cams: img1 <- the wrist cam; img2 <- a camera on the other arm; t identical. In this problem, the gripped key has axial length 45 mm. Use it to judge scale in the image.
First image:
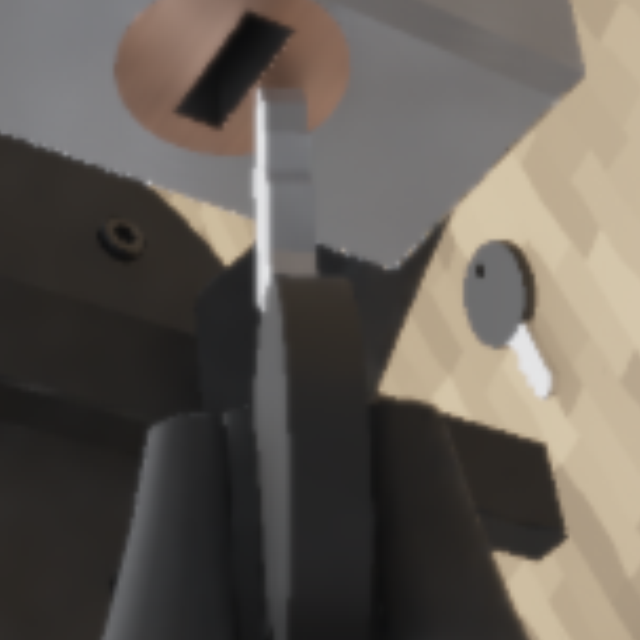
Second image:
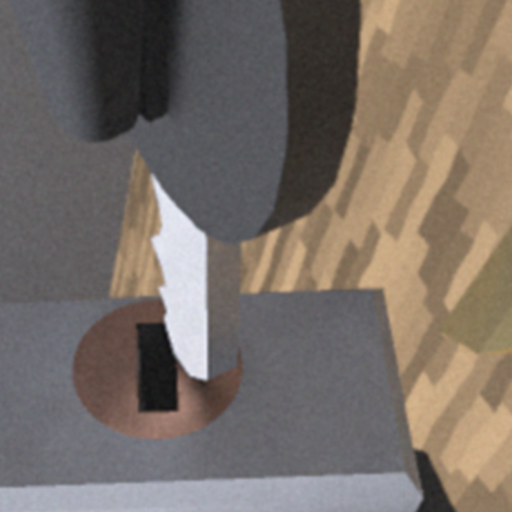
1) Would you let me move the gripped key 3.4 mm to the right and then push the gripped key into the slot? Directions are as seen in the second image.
Not yet. That move goes the wrong way. Turn the gripped key 26° clockwise, as seen from its back end. Move the gripped key 3.4 mm to the left. Then push it straight in.

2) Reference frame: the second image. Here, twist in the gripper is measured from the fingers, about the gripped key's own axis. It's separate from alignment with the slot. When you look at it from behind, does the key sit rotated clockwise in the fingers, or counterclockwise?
clockwise

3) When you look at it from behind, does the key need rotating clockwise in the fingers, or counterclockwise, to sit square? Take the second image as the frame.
counterclockwise
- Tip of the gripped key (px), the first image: (279, 103)
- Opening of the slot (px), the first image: (232, 71)
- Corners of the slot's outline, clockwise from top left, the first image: (246, 8), (296, 29), (220, 130), (172, 112)
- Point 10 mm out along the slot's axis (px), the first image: (239, 191)
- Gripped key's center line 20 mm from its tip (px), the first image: (292, 352)
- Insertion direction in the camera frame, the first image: [-0.05, -0.86, 0.51]
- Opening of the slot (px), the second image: (157, 366)
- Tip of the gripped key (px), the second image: (196, 357)
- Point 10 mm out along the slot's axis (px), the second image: (152, 288)
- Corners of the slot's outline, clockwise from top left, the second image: (136, 323), (175, 321), (179, 412), (137, 413)
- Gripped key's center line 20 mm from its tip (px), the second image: (190, 167)
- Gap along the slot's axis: 1.1 mm
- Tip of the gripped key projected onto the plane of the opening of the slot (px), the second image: (196, 365)
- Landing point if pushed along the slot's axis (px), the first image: (278, 90)

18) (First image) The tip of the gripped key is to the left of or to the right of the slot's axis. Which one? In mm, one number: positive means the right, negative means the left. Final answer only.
2.9

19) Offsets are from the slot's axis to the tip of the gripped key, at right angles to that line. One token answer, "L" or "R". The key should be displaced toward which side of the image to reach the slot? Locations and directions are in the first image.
L
